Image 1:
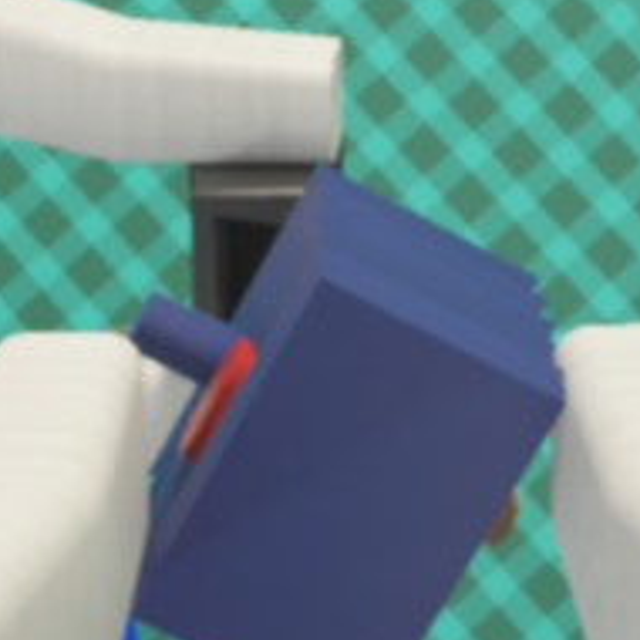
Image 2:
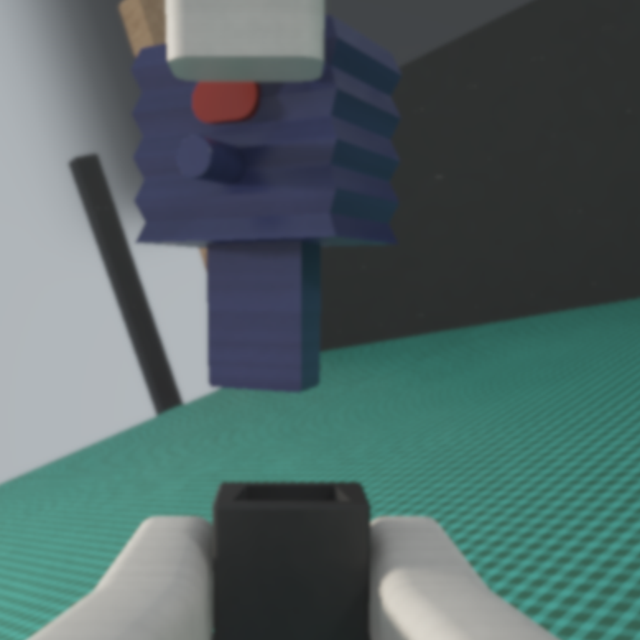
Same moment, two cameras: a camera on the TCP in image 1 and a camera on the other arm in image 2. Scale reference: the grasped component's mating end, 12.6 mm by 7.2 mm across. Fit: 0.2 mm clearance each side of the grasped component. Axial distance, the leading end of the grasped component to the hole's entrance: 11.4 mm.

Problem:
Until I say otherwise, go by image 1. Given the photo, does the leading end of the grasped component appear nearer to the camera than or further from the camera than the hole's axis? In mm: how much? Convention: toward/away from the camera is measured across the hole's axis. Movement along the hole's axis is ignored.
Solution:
nearer, 3 mm
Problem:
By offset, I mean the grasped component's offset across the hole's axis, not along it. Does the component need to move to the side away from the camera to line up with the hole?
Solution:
Yes
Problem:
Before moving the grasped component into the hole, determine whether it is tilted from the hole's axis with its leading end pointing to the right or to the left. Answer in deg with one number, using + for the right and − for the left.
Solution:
0
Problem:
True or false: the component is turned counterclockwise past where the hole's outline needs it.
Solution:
False
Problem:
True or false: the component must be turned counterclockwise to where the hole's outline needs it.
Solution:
True
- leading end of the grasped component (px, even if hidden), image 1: [338, 299]
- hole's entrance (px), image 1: [260, 287]
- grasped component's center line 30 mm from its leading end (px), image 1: [343, 453]
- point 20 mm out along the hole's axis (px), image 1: [251, 371]
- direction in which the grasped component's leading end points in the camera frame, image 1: [0.01, -0.23, 0.97]
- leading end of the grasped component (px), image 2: [268, 387]
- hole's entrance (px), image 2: [291, 492]
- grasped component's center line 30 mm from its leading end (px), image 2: [267, 126]
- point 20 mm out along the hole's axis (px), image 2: [291, 315]
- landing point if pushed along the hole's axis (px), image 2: [268, 479]
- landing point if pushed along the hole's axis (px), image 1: [337, 256]
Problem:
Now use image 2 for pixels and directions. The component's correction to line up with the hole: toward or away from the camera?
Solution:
Toward
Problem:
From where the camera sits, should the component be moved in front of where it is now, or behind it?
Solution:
in front
